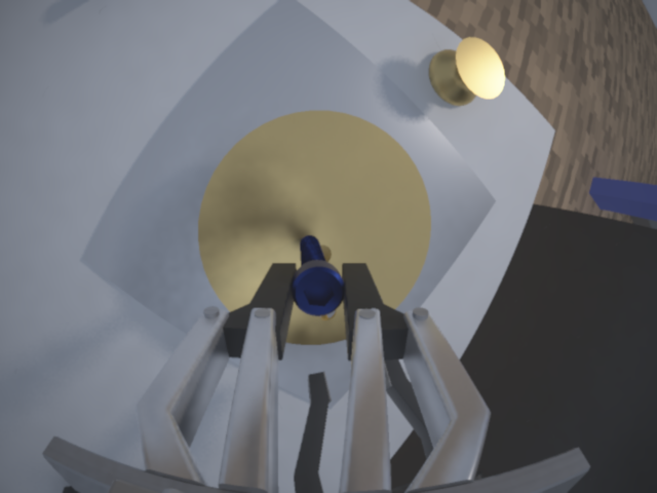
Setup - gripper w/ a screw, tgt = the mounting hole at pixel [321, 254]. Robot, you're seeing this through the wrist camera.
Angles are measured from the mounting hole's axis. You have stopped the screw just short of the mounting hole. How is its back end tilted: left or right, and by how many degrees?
Left, 9°
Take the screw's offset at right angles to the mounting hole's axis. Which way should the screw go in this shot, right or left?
It should go right.
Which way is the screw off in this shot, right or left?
It's off to the left.
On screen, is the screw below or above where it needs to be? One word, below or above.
above
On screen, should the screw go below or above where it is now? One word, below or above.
below
